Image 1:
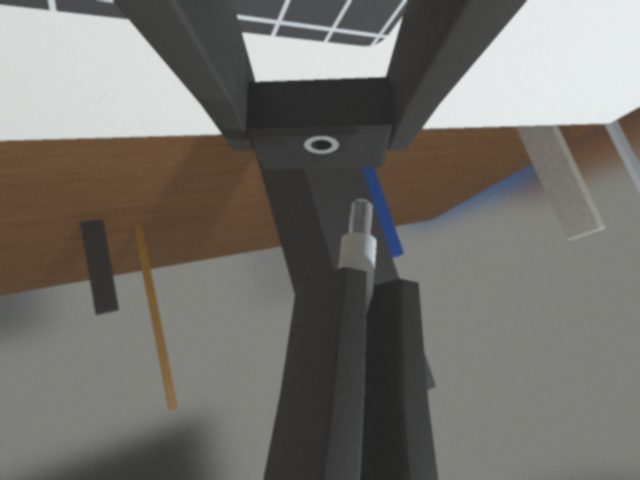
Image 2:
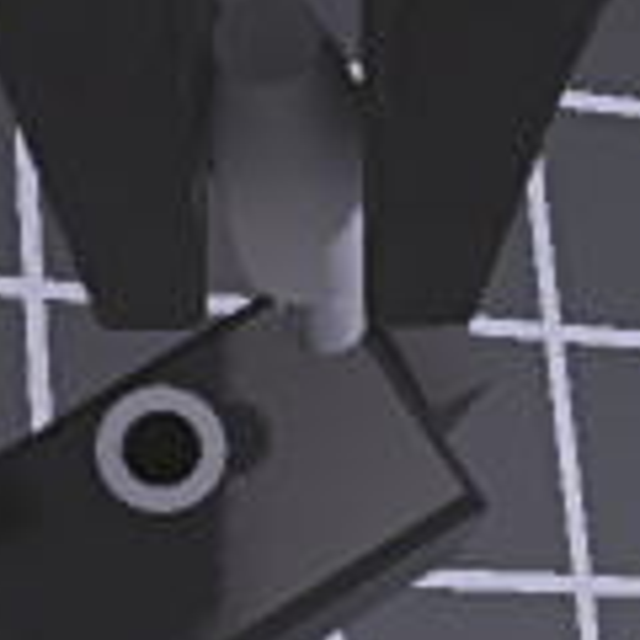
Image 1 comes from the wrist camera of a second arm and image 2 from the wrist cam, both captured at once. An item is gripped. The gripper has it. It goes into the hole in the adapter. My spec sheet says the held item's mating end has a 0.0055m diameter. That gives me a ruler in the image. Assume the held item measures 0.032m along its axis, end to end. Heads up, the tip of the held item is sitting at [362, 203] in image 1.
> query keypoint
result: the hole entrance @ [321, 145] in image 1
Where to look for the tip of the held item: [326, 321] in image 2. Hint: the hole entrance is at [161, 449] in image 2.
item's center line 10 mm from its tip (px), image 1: [359, 236]
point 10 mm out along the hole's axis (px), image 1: [321, 178]
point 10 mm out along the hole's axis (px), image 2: [163, 403]
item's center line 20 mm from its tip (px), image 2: [292, 159]
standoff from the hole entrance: 0.0160 m
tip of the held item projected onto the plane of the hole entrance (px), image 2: [305, 403]
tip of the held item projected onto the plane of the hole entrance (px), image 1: [360, 148]
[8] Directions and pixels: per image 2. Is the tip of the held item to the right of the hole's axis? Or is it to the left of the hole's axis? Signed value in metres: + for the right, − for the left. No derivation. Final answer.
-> 0.0098
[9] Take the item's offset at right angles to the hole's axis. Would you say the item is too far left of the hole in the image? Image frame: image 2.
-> No
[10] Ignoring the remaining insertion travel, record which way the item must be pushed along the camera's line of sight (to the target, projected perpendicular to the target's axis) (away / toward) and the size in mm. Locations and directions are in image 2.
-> Toward, 5.2 mm
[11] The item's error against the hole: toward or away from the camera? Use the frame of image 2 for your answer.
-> Away
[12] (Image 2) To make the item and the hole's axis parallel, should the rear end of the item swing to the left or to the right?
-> right
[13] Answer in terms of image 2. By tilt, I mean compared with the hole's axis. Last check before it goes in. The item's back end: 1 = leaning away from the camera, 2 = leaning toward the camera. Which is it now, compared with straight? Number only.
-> 1
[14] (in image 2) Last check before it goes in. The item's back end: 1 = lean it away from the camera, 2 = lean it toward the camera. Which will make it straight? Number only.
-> 2
